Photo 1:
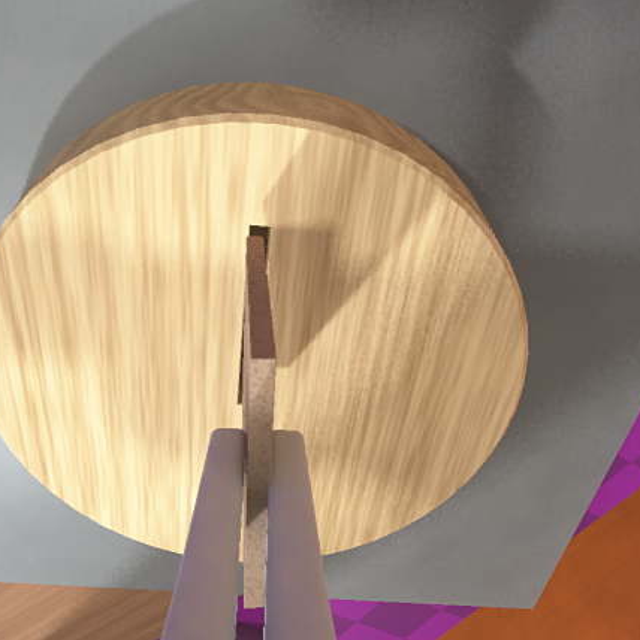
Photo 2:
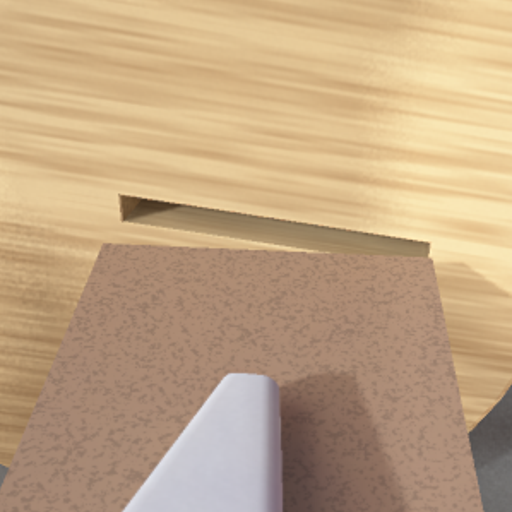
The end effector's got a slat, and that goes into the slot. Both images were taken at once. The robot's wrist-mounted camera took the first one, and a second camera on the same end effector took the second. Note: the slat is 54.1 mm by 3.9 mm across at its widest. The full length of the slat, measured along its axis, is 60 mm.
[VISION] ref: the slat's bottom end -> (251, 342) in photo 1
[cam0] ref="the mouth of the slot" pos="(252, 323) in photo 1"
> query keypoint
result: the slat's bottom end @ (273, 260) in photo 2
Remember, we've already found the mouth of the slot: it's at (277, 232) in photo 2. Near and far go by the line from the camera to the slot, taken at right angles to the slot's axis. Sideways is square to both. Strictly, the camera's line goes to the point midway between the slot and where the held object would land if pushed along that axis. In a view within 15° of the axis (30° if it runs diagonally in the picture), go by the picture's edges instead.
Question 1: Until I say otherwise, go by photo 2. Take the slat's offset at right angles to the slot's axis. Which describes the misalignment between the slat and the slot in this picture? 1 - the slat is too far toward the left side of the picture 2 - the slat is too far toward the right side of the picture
2
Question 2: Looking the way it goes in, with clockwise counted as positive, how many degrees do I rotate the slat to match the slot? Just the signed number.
+2
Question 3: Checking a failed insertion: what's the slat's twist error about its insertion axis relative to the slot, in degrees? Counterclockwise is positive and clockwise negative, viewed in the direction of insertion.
2°
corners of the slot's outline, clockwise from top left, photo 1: (249, 225), (271, 227), (255, 405), (237, 403)
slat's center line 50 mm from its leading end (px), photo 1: (256, 463)
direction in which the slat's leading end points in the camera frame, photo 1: [-0.07, -0.49, 0.87]
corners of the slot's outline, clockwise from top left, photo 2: (120, 195), (431, 243), (427, 268), (122, 222)
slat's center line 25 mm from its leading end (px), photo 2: (265, 348)
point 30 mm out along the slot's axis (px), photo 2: (239, 318)
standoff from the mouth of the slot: 10.4 mm
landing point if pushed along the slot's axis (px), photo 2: (284, 234)
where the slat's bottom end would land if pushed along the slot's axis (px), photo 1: (253, 319)
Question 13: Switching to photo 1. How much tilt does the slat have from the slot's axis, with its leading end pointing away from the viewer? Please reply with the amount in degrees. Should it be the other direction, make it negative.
8
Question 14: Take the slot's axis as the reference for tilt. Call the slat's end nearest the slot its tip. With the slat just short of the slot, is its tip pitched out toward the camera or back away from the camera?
Back away from the camera
